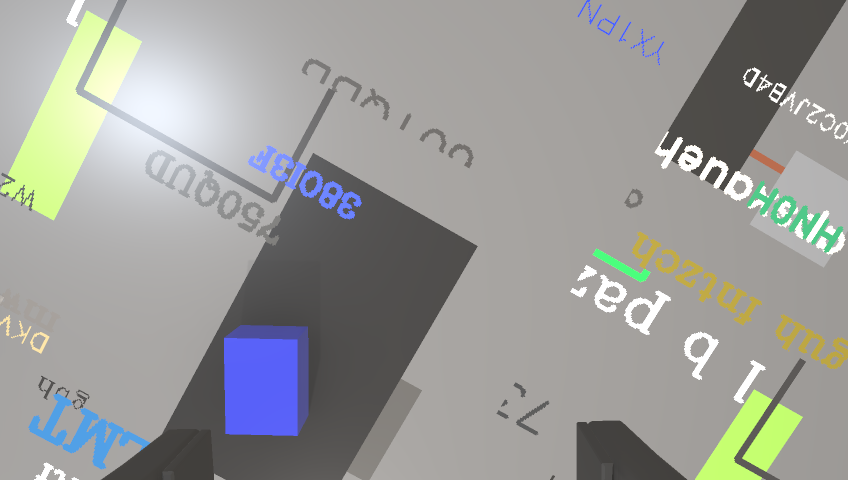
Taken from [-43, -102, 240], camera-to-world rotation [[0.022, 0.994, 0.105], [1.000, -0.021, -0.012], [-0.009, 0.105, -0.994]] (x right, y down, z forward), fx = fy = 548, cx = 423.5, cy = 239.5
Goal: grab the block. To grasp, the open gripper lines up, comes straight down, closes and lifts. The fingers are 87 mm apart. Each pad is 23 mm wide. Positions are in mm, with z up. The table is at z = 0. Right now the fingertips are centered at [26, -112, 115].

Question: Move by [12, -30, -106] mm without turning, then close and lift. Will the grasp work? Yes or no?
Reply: No
